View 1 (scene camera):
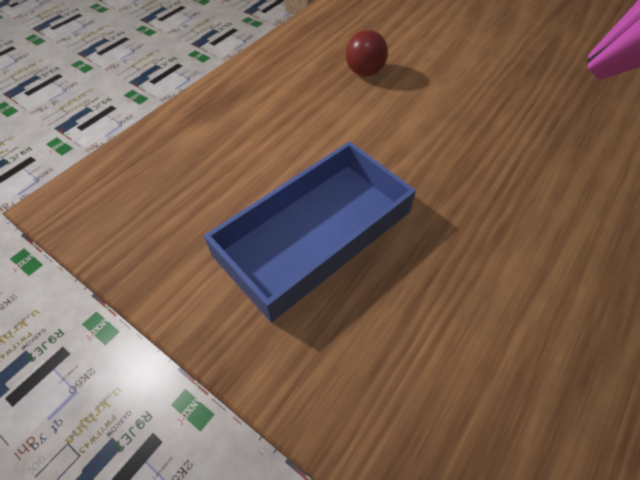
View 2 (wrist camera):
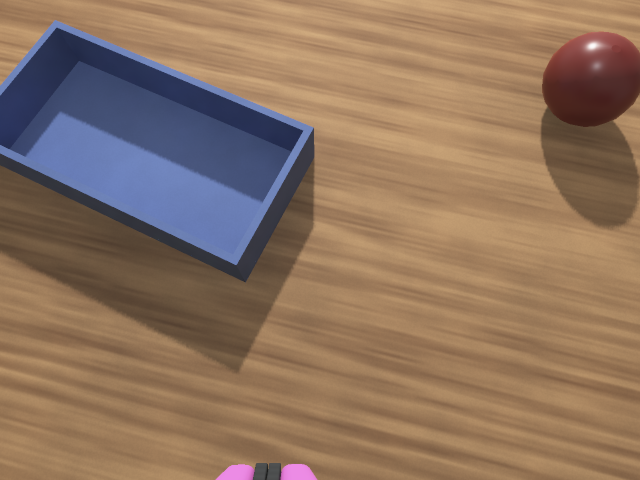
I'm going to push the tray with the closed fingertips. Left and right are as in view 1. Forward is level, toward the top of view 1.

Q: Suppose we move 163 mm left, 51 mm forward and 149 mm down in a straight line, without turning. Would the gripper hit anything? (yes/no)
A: yes
